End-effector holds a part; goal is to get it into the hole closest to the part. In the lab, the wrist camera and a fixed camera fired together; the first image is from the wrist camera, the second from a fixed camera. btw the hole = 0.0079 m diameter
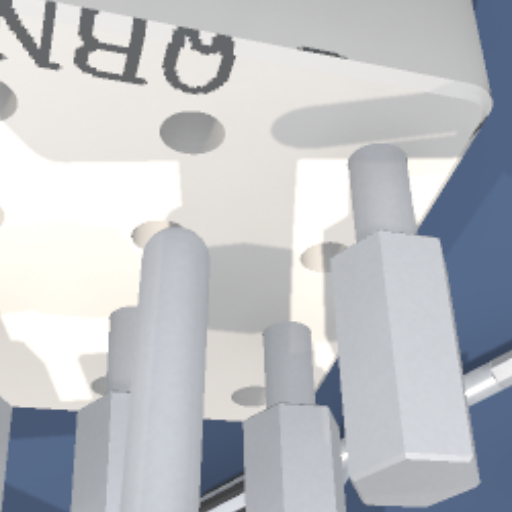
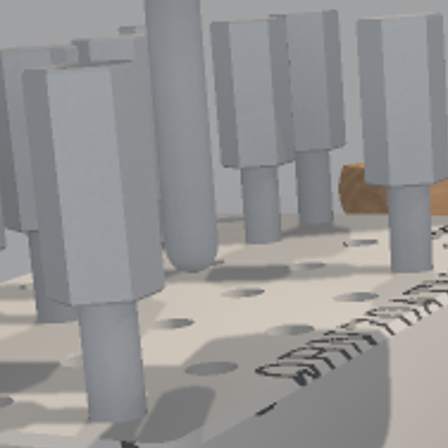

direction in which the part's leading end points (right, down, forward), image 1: [-0.07, -0.84, 0.54]
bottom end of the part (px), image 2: (193, 272)
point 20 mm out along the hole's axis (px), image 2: (199, 230)
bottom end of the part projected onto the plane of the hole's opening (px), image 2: (201, 365)
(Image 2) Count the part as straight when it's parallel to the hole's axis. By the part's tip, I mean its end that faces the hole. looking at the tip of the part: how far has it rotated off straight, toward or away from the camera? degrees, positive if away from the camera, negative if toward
-3°
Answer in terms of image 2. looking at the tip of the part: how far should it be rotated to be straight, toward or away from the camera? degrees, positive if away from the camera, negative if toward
+3°
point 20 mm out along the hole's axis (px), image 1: (192, 268)
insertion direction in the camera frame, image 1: [-0.11, -0.83, 0.54]
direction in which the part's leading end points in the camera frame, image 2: [0.07, 0.97, 0.22]
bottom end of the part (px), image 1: (177, 233)
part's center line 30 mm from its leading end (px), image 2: (176, 56)
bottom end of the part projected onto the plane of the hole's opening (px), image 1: (178, 143)
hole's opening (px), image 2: (211, 368)
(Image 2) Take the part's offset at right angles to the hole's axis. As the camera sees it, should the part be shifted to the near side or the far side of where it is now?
the near side
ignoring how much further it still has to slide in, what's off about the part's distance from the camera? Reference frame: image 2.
it's too far
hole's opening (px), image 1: (192, 133)
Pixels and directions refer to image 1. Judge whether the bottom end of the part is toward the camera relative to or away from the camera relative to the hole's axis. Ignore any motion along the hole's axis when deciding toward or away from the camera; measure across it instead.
away
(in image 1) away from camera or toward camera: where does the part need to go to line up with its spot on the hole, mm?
toward camera, 2.1 mm
